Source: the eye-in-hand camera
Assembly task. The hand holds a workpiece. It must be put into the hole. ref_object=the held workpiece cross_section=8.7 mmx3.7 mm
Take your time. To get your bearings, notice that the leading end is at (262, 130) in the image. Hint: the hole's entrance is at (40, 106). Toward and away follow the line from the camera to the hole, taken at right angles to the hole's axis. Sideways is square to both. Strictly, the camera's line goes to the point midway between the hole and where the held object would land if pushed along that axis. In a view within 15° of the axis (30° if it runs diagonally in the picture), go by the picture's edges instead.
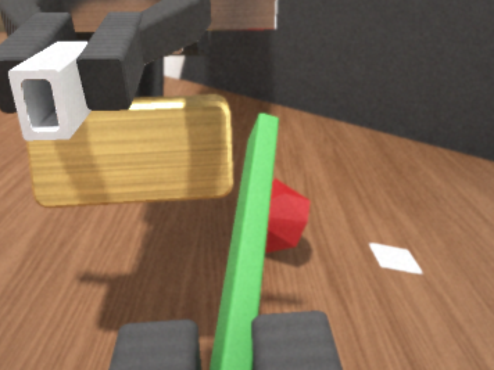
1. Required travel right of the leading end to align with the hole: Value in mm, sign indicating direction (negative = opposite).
-38.6
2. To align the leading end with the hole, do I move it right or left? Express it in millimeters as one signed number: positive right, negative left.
-38.6
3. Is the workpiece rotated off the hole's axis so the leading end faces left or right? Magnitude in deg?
right, 1°
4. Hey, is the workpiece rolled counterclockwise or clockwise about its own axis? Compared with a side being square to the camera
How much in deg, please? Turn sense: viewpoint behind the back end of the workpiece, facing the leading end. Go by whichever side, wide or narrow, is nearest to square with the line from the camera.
clockwise, 11°
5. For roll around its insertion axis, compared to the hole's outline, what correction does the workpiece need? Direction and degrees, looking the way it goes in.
Counterclockwise 16°
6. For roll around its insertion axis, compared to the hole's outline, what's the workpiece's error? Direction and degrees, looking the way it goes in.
Clockwise 16°
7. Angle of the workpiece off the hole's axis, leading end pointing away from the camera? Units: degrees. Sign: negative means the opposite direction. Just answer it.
-26
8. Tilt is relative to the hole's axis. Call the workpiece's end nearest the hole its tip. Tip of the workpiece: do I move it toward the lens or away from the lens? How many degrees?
Away from the lens, 26°
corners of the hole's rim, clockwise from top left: (20, 80), (49, 79), (59, 130), (32, 131)
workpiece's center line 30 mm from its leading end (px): (240, 293)
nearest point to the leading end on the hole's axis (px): (35, 110)
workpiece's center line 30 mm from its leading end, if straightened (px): (288, 235)
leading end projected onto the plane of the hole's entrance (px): (261, 125)
